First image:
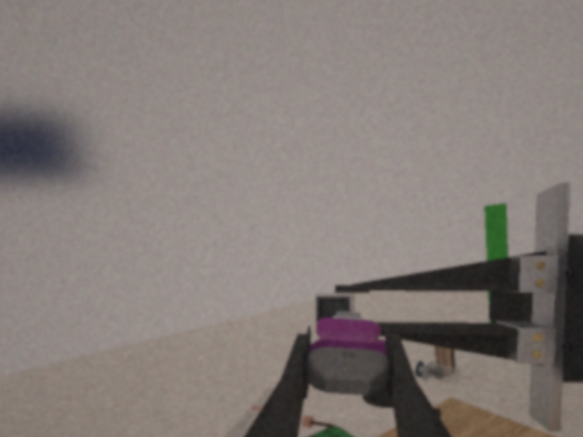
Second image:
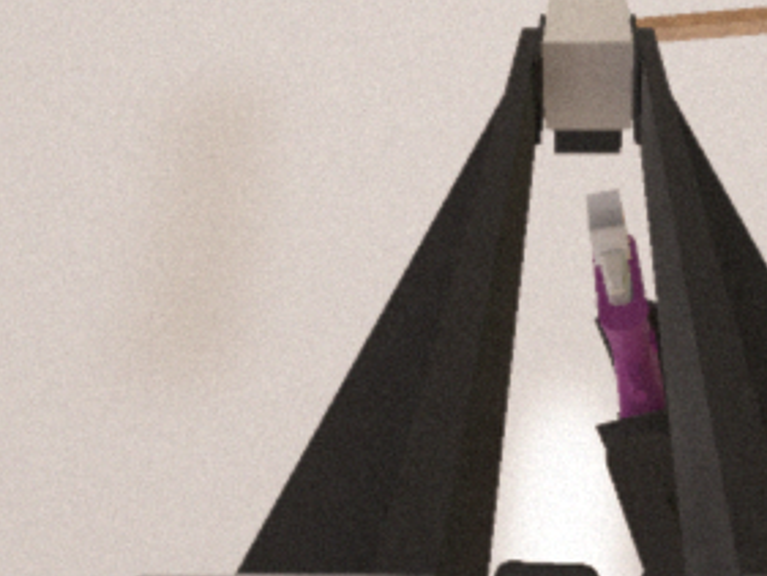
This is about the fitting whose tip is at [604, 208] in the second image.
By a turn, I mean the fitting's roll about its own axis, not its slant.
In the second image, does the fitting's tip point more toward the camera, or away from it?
Toward
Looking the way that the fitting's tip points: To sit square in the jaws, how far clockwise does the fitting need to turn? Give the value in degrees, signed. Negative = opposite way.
-3
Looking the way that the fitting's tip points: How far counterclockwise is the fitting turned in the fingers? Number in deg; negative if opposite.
-3
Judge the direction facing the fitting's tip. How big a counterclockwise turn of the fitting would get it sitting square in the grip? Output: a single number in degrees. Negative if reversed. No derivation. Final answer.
-3
